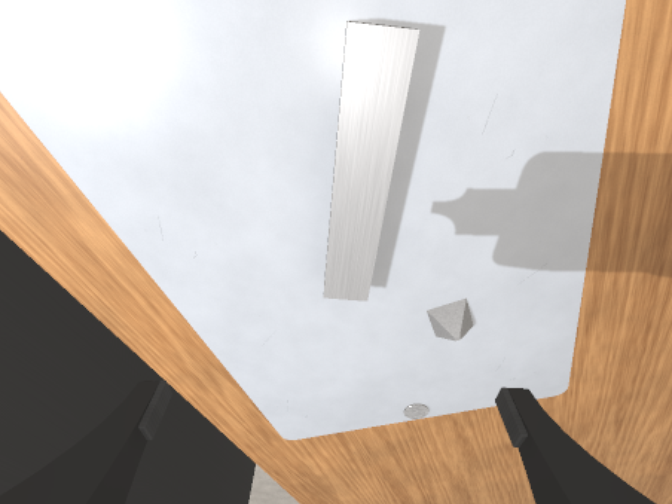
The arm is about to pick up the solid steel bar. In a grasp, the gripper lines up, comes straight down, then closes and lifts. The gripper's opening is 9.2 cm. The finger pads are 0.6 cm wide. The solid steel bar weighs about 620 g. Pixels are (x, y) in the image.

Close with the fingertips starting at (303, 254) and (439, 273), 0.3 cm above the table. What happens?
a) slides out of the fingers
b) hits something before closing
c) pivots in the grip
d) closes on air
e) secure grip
c
